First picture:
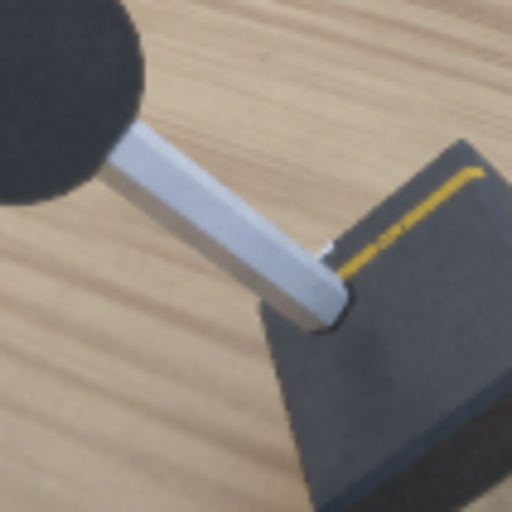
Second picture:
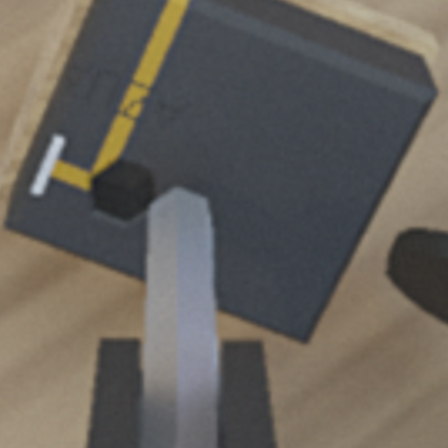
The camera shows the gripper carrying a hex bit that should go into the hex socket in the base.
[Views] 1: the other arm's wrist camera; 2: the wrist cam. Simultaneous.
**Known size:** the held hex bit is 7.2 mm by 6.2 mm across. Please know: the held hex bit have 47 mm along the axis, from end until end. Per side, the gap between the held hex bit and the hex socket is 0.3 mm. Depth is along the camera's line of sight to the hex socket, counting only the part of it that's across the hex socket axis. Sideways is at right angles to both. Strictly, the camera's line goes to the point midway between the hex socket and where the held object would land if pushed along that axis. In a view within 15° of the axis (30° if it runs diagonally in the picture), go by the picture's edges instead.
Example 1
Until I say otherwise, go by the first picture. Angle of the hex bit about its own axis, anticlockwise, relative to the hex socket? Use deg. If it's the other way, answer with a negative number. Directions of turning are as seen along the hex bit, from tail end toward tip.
0

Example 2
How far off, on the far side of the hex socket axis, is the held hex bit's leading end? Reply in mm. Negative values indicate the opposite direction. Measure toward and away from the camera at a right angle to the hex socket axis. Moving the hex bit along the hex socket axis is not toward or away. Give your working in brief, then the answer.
The first picture: tip at (326, 307), hex socket at (327, 306)
The second picture: tip at (180, 215), hex socket at (122, 192)
Let g be the gap along the axis, d the offset away from the first picture's camera, and s the offset downward in the first picture
s ≈ 0.1 mm
In the first picture it looks 0.1 mm out along the axis: 0.8 g + 0.6 d = 0.1
In the second picture it looks 6.4 mm across the axis (right is positive): -1.0 d + 0.06 s = 6.4
Solving: g = 4.9 mm, d = -6.4 mm
=> -6.4
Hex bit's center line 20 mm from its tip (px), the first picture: (202, 213)
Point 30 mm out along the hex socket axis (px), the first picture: (146, 168)
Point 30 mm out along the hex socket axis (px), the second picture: (111, 336)
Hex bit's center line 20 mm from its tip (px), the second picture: (181, 311)
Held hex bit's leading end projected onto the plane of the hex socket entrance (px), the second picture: (180, 195)
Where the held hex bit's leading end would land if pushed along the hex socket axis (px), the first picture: (353, 328)

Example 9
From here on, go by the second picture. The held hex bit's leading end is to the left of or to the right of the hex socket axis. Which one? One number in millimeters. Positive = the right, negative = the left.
6.4

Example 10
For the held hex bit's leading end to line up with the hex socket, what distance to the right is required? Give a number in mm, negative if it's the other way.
-6.4
